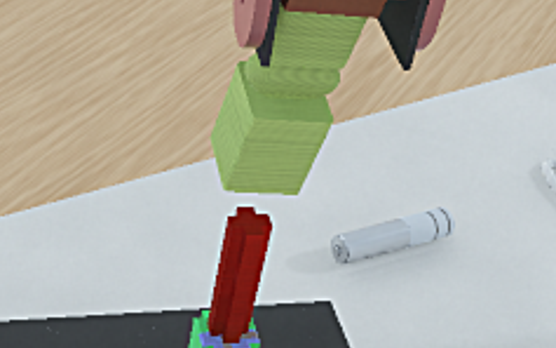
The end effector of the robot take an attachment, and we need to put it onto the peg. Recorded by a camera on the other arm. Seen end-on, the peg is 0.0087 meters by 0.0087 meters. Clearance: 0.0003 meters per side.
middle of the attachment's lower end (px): x=253, y=165
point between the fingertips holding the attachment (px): x=323, y=39
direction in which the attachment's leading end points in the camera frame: [-0.16, 0.65, 0.74]
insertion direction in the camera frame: [-0.04, 0.74, 0.68]
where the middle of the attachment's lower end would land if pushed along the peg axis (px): x=248, y=190

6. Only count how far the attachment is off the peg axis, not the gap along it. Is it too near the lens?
No

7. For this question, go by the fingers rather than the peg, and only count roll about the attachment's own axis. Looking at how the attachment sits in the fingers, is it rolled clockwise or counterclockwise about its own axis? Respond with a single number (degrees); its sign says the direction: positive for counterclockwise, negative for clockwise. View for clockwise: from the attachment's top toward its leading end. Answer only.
+5

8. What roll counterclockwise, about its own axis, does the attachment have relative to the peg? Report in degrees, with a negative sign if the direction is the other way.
-1

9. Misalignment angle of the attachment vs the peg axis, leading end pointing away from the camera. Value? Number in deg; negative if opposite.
+4

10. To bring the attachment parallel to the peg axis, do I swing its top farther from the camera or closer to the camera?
farther
